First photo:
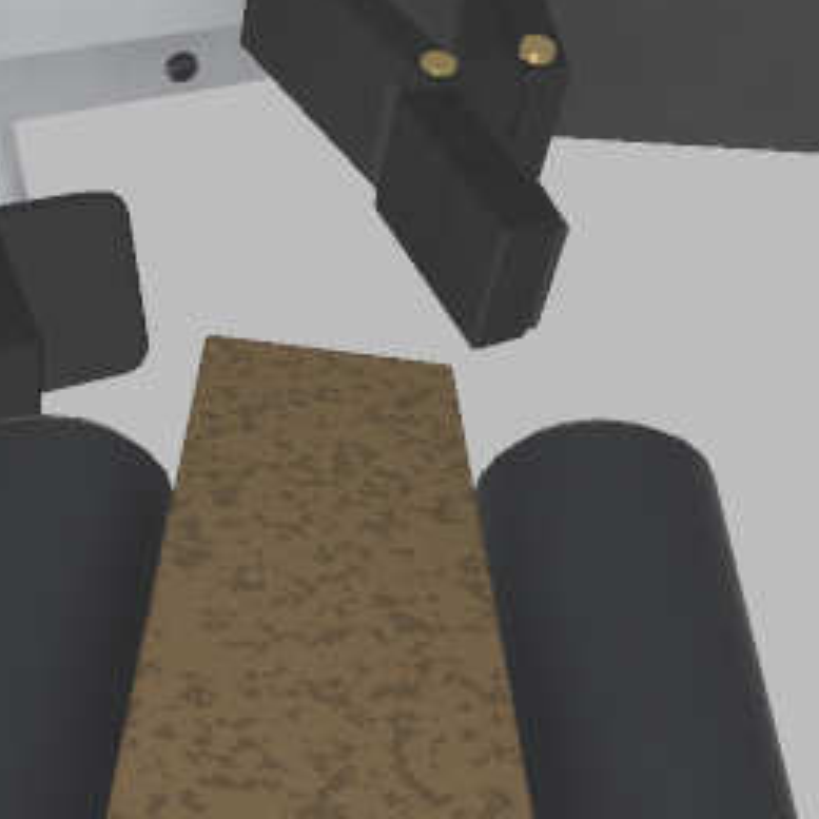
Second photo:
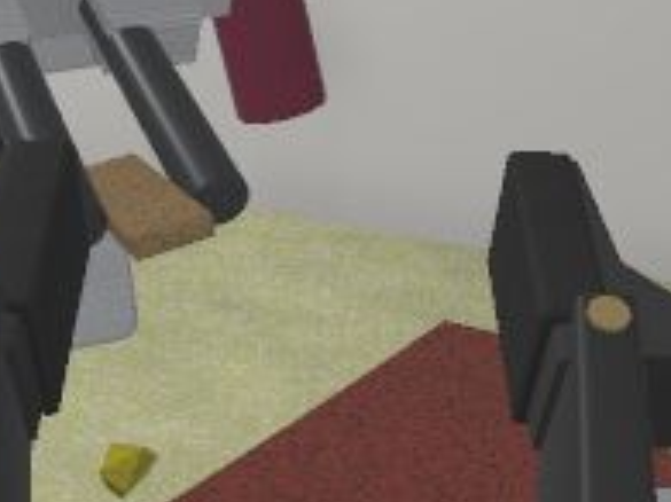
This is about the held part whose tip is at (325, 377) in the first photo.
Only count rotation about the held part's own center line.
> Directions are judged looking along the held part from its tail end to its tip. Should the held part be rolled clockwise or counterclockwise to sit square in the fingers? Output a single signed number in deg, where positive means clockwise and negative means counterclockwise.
-7
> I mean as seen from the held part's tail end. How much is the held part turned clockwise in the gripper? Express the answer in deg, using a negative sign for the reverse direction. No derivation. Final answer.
7
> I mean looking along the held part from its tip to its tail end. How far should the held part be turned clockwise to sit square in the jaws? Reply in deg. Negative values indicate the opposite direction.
7
